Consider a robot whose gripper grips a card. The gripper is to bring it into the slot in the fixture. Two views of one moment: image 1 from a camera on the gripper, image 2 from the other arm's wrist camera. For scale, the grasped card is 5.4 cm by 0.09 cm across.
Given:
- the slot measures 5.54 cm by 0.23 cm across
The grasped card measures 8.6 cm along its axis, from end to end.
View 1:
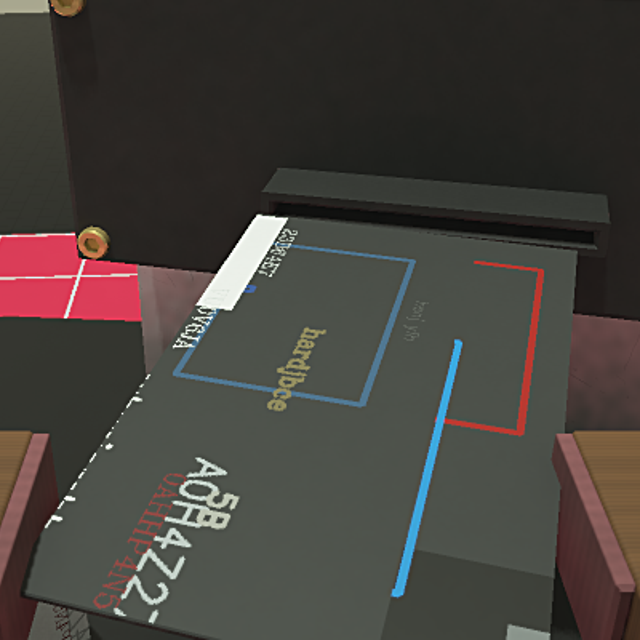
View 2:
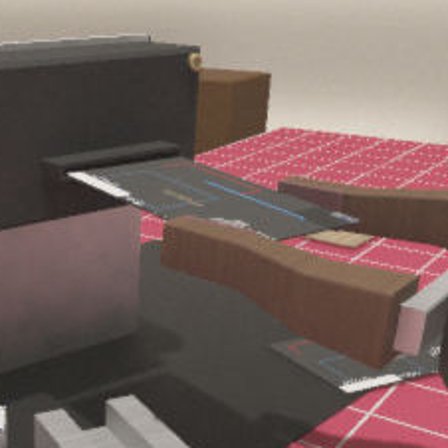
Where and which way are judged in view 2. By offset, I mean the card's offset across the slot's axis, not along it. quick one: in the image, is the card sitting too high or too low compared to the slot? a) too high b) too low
b
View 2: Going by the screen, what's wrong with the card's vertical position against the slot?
It's low
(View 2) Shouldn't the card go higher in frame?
Yes
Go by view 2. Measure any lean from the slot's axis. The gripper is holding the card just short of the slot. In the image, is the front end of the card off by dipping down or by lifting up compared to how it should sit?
up
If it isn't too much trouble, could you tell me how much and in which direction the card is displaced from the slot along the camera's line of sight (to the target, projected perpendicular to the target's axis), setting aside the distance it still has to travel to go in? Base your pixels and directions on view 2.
2.1 mm toward the camera
